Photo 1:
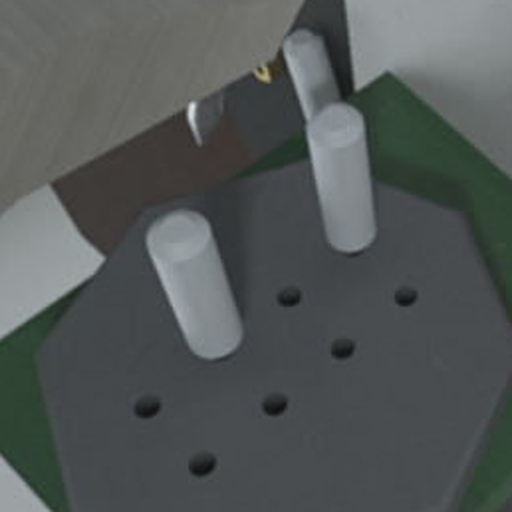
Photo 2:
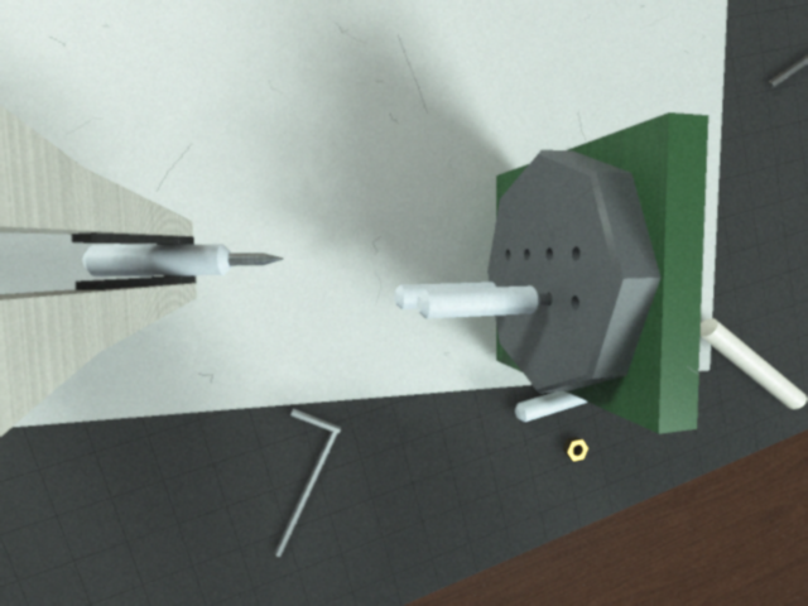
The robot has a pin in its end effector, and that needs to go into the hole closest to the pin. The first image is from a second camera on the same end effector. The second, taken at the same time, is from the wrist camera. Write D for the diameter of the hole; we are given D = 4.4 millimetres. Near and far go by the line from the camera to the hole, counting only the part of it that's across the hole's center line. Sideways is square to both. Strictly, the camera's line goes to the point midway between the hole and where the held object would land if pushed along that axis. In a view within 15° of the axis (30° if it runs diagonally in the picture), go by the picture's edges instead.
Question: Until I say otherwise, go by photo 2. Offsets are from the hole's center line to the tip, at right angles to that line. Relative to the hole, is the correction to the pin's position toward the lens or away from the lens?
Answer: Toward the lens

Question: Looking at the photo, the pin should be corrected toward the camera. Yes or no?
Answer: Yes

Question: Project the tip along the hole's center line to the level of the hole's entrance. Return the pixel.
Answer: [547, 254]

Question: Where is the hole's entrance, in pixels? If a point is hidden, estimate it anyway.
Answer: [549, 254]

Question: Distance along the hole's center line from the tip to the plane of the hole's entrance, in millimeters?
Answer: 84.9 mm

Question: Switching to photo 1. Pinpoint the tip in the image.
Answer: [201, 143]

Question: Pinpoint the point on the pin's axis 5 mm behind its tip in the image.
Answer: [204, 117]

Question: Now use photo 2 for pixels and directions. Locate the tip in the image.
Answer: [283, 258]

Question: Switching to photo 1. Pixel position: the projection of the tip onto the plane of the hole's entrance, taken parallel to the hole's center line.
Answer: [280, 399]

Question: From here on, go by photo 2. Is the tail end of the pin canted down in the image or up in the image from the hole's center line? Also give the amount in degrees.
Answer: 0°

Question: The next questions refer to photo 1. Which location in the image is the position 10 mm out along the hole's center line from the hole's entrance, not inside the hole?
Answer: [268, 382]

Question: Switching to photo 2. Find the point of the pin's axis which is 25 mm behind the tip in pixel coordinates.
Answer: [195, 259]

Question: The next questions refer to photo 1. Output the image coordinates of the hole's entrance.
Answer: [275, 404]

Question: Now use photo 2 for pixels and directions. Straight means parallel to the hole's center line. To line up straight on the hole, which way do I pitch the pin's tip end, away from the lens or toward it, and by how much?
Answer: Away from the lens, 14°

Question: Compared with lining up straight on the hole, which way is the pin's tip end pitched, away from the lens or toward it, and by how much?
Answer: Toward the lens, 14°

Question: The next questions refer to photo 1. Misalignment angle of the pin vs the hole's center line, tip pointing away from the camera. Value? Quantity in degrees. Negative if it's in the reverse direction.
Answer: -6

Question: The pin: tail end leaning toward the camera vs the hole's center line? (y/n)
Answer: No
